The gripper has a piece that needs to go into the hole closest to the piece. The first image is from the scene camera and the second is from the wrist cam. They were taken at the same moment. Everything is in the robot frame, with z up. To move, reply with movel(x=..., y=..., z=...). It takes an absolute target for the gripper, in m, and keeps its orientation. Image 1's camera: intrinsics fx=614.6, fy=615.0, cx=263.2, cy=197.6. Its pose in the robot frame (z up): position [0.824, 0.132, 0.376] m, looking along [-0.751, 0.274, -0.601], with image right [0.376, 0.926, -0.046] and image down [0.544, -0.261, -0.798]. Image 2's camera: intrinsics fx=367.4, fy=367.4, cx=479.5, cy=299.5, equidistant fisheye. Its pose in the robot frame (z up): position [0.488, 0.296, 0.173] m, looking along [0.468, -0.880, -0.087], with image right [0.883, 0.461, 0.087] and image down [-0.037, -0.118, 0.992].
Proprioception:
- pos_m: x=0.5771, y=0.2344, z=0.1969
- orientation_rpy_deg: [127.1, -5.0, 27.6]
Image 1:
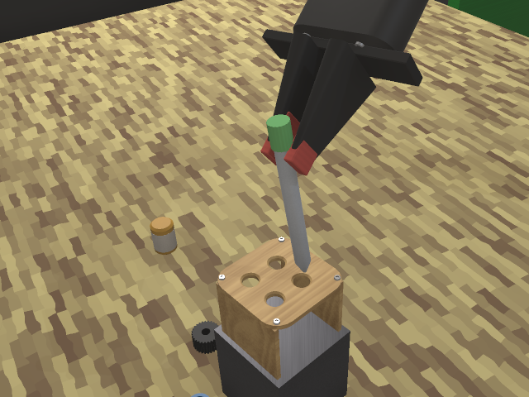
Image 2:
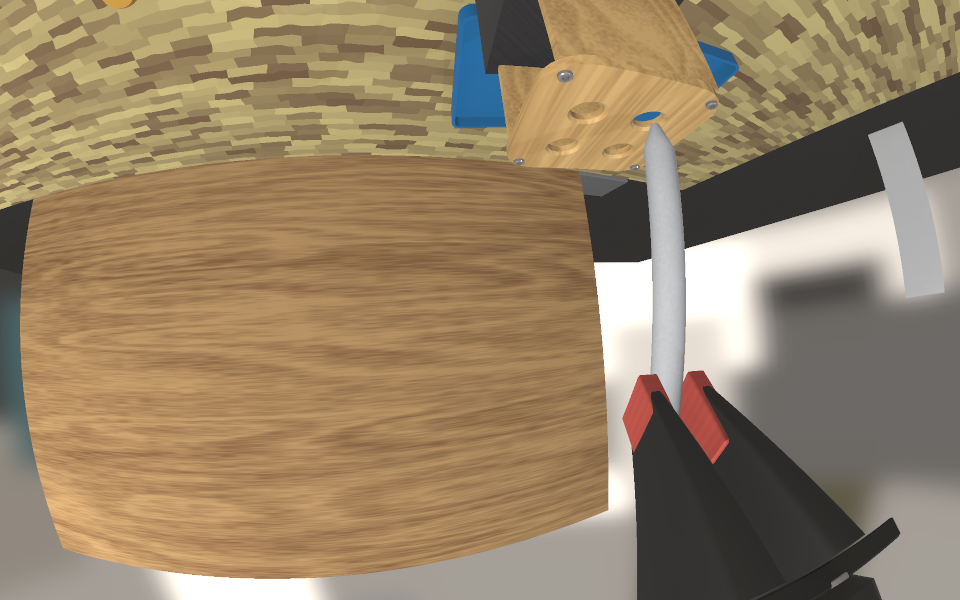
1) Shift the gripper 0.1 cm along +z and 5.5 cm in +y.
movel(x=0.5771, y=0.2894, z=0.1979)
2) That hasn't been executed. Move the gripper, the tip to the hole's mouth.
movel(x=0.5800, y=0.2309, z=0.1933)
